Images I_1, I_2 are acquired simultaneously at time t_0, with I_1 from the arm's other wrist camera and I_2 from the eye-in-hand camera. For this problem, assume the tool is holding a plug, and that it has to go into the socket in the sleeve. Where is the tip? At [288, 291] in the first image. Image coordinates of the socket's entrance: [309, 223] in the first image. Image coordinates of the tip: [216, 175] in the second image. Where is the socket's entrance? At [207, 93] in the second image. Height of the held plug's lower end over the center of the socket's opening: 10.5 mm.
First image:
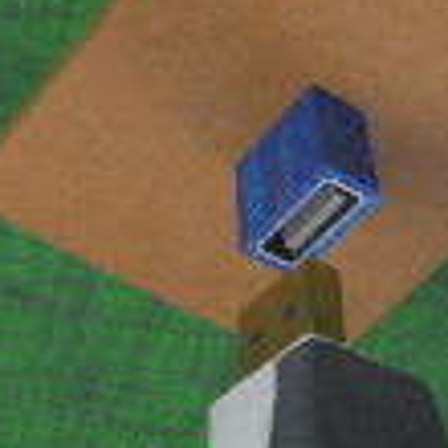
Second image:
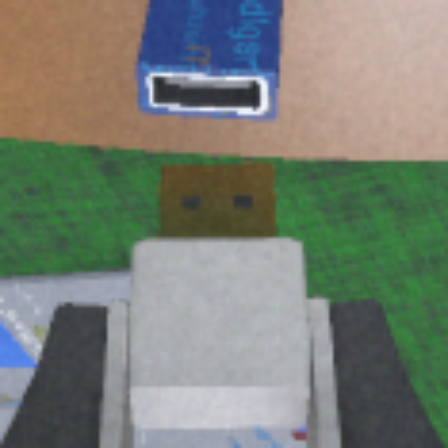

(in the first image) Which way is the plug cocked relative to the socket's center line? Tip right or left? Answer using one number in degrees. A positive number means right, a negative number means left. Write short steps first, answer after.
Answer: Tip at [288, 291]
10 mm back along its center line: [291, 366]
If it were straight, that would be at [294, 360]
The difference has a component of 4.5 px left
At about 10.19 px/mm, that's 4.5 / 10.19 = 0.4 mm
Its rear end leans asin(0.4 / 10) = 2° that way, so its tip points right
=> 2

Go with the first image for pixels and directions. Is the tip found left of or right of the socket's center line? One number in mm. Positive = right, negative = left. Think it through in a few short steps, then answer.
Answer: Tip at [288, 291], socket at [309, 223]
Gap along the axis ≈ 10.5 mm
Pushed straight in, it lands at [282, 226]
Its miss has a component of 27.0 px left
Scale that way ≈ 9.0 px/mm
Offset = 27.0 / 9.0 = 3.0 mm
=> -3.0

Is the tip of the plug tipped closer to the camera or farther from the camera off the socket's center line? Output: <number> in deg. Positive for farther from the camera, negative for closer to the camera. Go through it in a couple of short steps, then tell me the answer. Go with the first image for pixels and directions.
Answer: If it were straight, the plug would be seen about 46° from end-on
It's seen about 51° from end-on
Its rear end leans 51 - 46 = 5° farther from the camera, so its tip points closer to the camera
=> -5

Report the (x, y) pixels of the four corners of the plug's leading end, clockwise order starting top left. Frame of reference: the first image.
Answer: [237, 311], [307, 254], [341, 269], [271, 326]

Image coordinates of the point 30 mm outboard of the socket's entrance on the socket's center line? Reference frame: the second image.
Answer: [178, 310]

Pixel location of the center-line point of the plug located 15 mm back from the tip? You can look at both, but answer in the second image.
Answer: [218, 285]

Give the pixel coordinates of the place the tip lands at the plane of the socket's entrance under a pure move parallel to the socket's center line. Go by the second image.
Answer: [224, 107]

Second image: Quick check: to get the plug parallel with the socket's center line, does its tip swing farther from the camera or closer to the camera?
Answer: Closer

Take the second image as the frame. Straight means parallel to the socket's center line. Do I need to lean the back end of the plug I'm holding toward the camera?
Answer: No.
